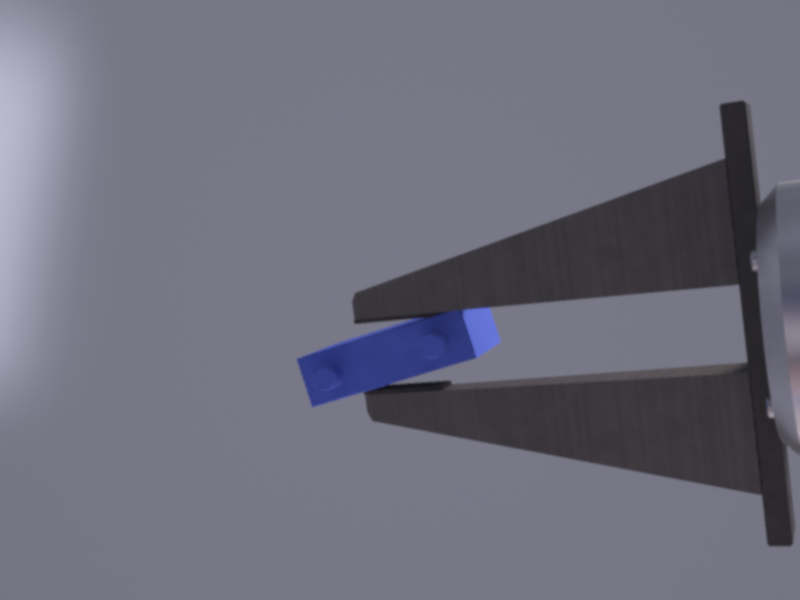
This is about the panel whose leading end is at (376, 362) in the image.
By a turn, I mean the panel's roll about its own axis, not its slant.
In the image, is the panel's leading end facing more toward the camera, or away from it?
toward

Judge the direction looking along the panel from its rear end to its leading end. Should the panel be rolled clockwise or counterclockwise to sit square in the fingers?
counterclockwise
